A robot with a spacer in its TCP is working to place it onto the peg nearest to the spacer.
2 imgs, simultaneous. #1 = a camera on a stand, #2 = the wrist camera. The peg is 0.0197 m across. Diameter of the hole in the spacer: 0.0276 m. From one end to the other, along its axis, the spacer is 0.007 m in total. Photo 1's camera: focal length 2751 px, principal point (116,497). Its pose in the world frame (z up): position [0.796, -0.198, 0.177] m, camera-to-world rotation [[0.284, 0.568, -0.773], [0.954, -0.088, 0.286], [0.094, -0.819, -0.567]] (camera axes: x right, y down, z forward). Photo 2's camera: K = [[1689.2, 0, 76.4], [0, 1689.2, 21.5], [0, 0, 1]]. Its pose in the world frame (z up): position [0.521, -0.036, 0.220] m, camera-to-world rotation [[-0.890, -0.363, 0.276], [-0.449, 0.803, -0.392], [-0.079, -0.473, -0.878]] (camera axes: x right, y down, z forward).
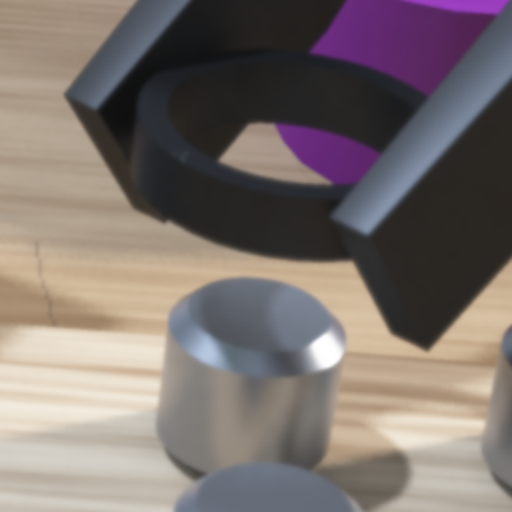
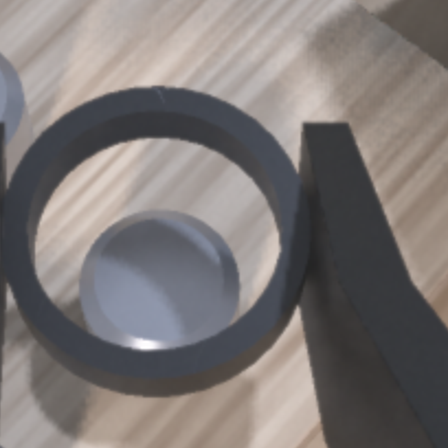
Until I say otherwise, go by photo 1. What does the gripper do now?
It's lined up and straight, so slide it straight on.
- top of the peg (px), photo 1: (259,313)
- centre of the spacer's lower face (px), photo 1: (288,183)
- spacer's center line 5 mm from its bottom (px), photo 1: (294,141)
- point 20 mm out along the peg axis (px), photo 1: (283,150)
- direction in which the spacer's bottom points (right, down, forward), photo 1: [-0.10, 0.82, 0.57]
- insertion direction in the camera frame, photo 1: [-0.09, 0.82, 0.57]
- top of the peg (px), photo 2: (158,279)
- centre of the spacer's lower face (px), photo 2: (156,250)
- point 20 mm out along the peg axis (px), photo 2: (152,217)
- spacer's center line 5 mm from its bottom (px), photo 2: (154,234)
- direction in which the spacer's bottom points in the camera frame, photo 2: [0.08, 0.47, 0.88]
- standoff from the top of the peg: 15 mm
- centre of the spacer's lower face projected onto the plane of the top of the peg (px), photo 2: (161,295)
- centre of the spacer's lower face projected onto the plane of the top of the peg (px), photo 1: (270,307)
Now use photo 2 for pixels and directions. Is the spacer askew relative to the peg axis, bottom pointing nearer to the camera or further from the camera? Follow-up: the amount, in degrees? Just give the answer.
0 degrees
